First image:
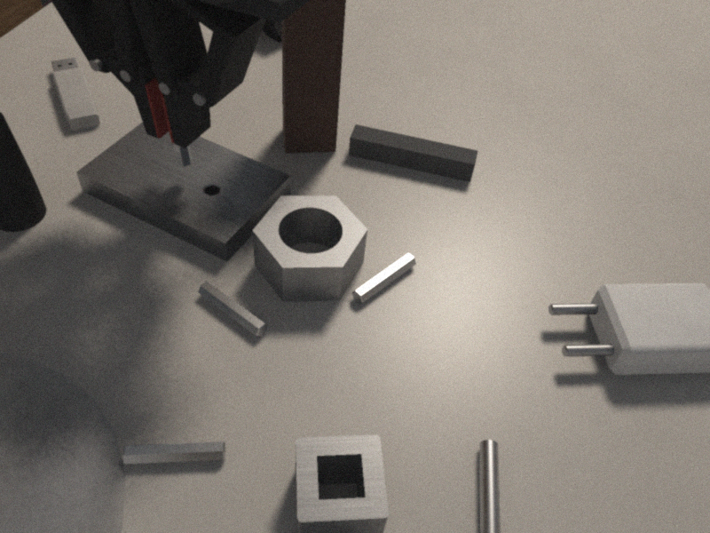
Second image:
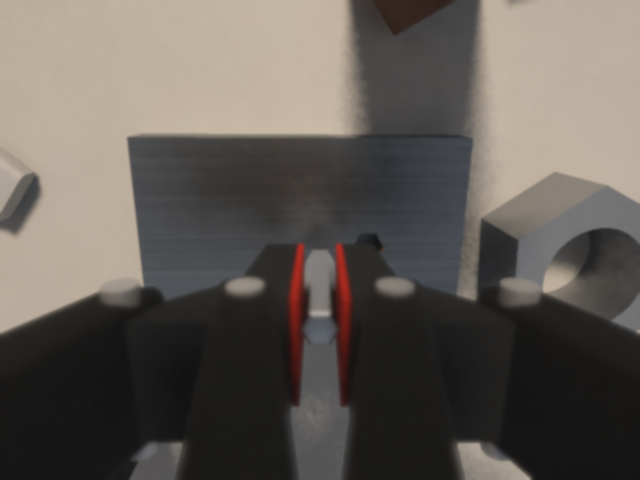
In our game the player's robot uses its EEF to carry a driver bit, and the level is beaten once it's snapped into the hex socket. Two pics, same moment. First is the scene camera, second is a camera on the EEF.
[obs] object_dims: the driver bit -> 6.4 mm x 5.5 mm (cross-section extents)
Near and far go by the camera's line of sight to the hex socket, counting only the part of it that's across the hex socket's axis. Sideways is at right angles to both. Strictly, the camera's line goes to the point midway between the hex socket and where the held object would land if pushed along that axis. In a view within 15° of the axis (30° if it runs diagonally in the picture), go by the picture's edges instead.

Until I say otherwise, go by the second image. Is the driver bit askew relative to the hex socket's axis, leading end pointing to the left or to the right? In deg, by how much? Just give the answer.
4° right
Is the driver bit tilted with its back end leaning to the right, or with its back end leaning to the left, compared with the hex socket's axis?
left
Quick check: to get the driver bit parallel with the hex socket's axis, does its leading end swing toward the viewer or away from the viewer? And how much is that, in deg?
2° toward
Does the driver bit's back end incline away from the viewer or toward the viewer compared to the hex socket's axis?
toward
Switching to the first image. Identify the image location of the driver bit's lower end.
(185, 162)
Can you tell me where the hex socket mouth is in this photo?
(211, 189)
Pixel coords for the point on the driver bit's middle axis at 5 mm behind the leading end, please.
(182, 153)
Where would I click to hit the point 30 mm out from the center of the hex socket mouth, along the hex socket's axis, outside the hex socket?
(205, 132)
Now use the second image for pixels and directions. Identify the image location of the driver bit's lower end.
(320, 261)
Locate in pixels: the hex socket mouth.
(369, 247)
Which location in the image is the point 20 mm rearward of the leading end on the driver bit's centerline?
(320, 299)
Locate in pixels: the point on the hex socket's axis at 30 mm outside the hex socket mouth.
(400, 299)
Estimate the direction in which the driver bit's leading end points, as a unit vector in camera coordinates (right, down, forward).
[0.00, -0.29, 0.96]
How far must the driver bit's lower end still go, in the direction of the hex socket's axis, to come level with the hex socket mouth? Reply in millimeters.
8.9 mm
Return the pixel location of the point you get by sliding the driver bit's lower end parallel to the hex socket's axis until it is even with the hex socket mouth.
(317, 249)
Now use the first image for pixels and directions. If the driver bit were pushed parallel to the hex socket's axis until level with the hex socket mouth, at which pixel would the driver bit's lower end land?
(187, 178)
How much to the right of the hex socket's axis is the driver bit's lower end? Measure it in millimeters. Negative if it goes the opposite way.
-9.5
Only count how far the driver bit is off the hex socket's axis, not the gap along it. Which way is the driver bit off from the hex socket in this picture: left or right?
left
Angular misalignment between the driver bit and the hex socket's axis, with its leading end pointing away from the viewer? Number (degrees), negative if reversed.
-3
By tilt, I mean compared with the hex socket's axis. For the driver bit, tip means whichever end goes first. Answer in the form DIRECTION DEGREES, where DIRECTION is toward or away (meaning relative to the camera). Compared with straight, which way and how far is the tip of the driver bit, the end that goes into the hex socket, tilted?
toward 3
